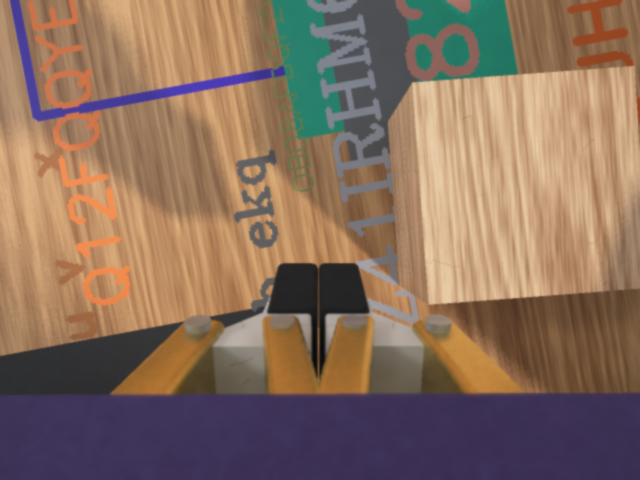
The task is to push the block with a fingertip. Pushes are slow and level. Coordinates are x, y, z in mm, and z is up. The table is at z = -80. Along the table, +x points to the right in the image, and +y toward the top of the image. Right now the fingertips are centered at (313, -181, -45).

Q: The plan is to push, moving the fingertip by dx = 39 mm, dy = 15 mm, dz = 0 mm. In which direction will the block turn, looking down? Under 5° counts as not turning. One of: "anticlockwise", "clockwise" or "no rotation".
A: anticlockwise
